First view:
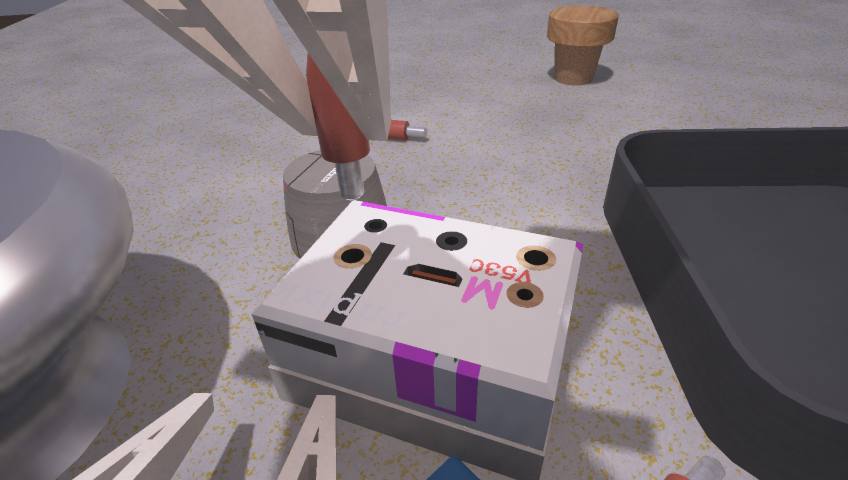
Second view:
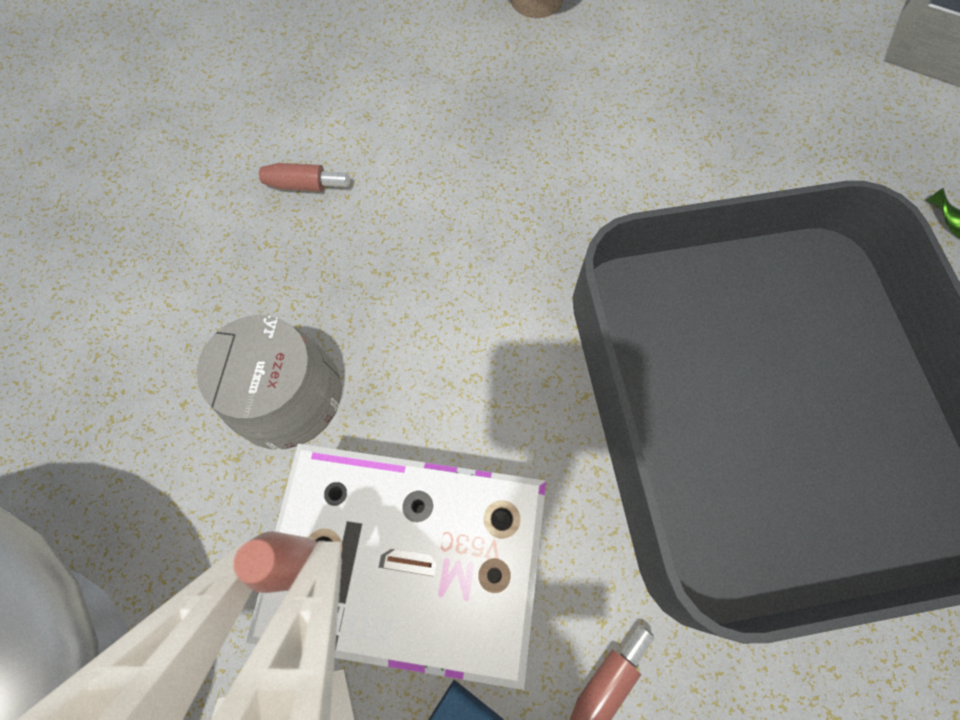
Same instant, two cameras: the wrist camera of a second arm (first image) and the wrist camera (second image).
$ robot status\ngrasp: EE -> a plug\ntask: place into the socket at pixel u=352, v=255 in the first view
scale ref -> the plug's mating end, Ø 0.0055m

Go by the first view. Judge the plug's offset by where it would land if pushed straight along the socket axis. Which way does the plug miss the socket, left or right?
right
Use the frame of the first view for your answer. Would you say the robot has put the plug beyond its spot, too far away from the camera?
No
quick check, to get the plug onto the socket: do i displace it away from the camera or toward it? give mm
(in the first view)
away from the camera, 5.1 mm
